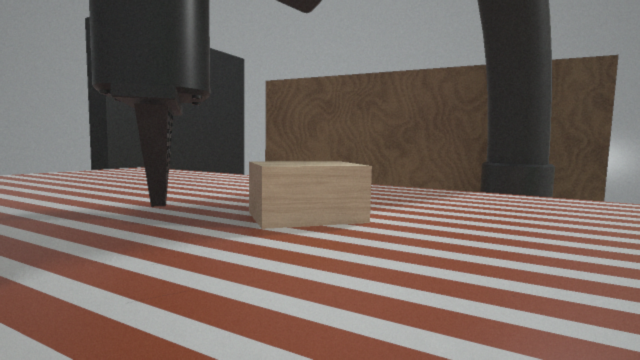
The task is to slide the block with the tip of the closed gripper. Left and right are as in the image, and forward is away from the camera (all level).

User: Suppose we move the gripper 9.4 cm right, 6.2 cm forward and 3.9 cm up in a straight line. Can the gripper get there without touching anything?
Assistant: No.
